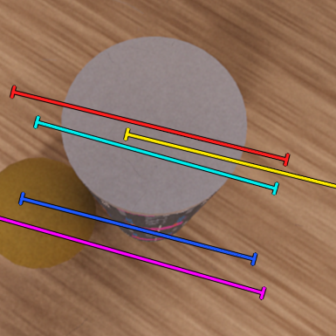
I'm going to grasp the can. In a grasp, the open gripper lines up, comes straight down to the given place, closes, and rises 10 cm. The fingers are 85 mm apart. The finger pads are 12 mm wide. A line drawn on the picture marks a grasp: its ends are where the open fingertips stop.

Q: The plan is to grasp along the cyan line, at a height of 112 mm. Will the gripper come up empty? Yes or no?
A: No
